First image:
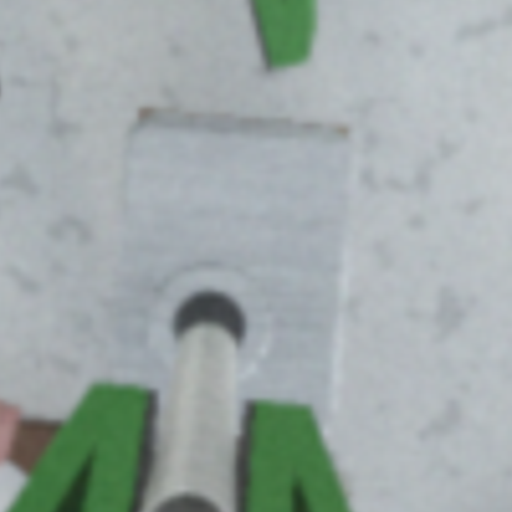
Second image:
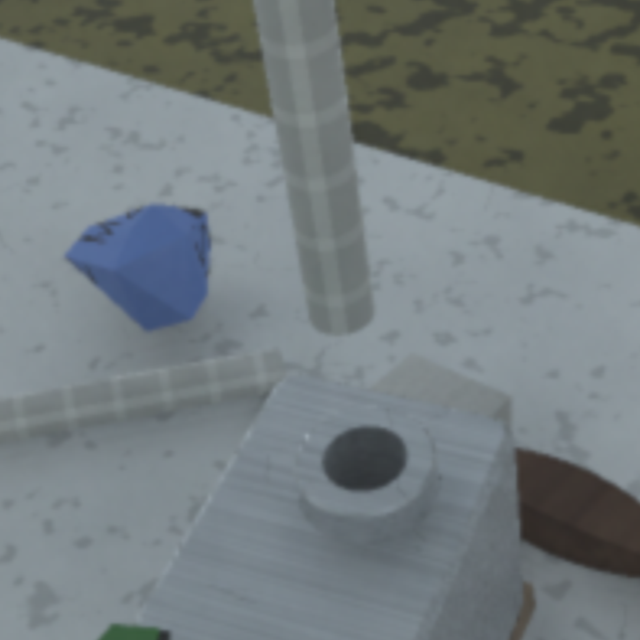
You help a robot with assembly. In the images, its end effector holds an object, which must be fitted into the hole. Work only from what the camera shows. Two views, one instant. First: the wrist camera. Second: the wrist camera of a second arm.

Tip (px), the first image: [206, 353]
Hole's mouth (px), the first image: [209, 326]
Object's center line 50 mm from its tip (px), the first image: [196, 440]
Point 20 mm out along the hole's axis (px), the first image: [206, 350]
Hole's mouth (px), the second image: [365, 458]
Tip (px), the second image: [341, 312]
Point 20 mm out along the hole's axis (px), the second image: [345, 330]
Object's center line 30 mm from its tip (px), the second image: [304, 71]
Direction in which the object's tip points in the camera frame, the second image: [0.06, 0.76, 0.65]
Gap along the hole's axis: 23 mm
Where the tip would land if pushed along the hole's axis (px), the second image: [364, 458]
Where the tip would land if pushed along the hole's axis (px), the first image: [209, 325]

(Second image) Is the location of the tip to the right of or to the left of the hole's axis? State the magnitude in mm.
0 mm
